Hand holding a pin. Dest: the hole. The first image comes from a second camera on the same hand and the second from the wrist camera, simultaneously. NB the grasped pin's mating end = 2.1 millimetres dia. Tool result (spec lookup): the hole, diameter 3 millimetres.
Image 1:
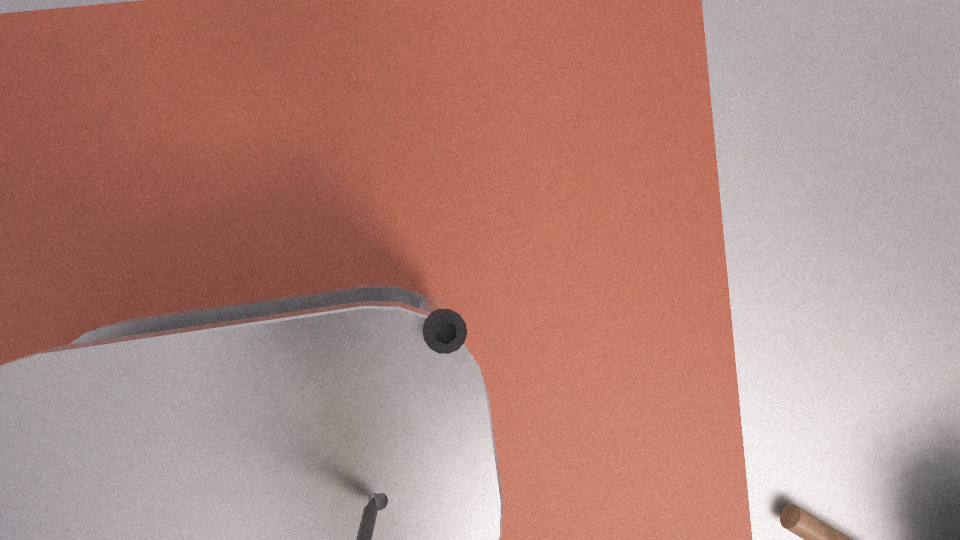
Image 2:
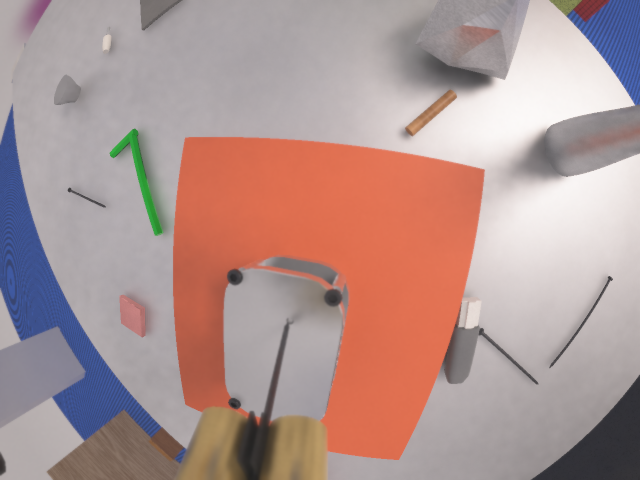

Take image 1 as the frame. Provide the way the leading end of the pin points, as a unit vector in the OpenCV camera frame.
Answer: [0.00, -0.27, 0.96]

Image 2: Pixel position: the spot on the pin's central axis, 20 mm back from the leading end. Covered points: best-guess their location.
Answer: [280, 354]

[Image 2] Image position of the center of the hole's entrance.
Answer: [289, 321]

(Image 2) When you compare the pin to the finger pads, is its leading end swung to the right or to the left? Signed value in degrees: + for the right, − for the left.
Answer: 0

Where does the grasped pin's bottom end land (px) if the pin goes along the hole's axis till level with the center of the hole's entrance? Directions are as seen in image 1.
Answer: [373, 497]

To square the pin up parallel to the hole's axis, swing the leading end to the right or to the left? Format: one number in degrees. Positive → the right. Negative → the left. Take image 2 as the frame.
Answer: 9

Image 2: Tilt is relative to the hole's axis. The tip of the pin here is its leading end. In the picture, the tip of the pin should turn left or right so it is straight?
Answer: right

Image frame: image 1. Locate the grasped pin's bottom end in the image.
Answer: [373, 498]

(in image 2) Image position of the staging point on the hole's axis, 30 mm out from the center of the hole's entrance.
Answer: [262, 359]

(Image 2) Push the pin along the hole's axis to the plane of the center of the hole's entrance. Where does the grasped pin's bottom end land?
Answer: [288, 322]

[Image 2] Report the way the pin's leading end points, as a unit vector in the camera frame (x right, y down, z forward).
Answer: [0.00, -0.27, 0.96]

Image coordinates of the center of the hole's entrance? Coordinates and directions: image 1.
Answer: [378, 501]

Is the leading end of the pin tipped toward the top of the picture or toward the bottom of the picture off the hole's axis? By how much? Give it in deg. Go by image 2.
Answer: 10 degrees up

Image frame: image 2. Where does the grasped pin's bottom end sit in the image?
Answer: [288, 322]

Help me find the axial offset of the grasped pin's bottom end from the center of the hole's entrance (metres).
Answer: 0.0002

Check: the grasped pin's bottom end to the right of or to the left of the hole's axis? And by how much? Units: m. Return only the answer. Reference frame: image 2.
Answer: 0.0007 m left

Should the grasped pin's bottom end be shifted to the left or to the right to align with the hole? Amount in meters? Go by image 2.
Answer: 0.0007 m right

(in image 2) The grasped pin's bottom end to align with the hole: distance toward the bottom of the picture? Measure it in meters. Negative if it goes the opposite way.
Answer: -0.0005

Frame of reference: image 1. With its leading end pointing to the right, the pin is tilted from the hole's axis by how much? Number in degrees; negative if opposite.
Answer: 6

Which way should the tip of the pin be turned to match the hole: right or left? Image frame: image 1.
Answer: Left
